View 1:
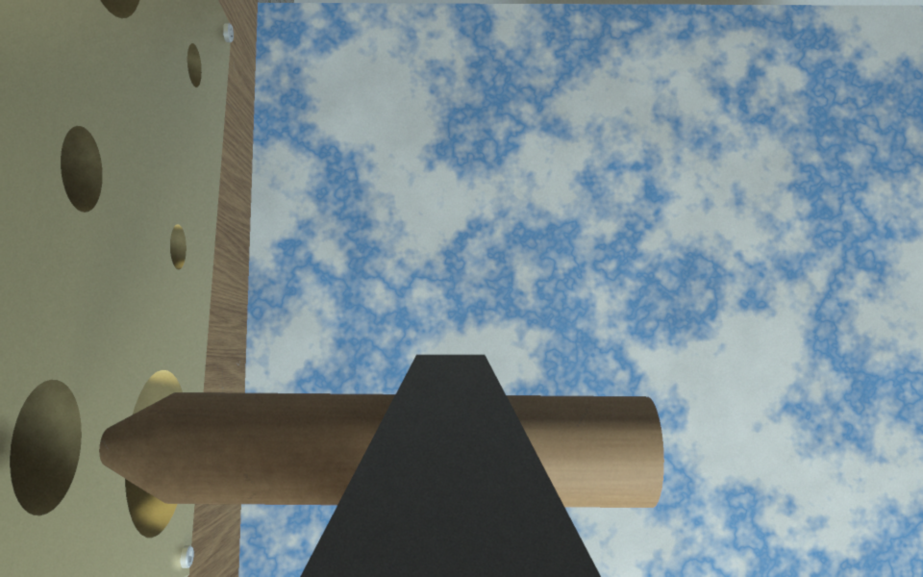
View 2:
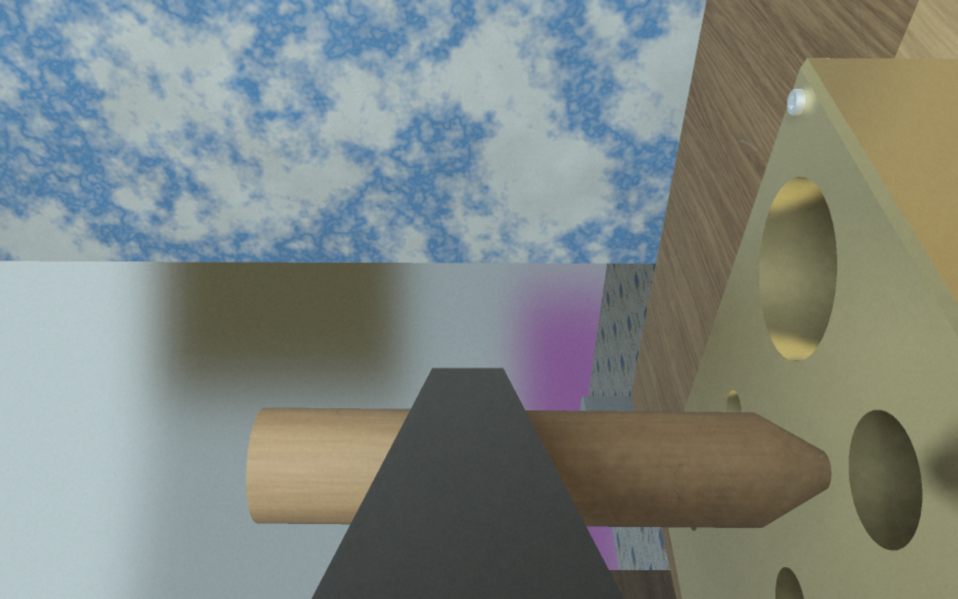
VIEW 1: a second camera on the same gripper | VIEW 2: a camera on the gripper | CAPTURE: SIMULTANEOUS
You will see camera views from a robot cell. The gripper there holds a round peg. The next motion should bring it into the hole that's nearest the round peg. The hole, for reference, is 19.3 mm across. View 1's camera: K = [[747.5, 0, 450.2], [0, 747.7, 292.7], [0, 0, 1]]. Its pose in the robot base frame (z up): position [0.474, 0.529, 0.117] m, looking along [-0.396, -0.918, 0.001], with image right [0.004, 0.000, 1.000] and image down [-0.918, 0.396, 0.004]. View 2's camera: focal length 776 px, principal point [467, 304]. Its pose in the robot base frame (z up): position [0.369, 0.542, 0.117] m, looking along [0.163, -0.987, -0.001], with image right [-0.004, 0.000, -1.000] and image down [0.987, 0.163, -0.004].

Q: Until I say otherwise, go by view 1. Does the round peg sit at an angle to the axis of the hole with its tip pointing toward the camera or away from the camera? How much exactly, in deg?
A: 0.2° toward

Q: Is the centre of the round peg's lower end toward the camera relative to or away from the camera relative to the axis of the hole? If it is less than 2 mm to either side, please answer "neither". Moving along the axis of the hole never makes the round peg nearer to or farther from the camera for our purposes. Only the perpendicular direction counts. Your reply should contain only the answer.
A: neither

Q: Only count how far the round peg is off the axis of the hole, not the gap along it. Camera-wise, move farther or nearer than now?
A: Nearer
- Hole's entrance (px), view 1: [48, 446]
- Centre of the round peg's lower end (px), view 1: [108, 446]
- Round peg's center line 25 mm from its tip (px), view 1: [278, 448]
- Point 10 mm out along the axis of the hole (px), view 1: [117, 446]
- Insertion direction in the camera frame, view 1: [-1.00, 0.00, 0.00]
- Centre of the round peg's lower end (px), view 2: [822, 470]
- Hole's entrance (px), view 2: [882, 478]
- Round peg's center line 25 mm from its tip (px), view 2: [646, 468]
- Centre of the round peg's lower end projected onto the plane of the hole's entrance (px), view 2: [878, 470]
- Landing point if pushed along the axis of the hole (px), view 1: [53, 446]
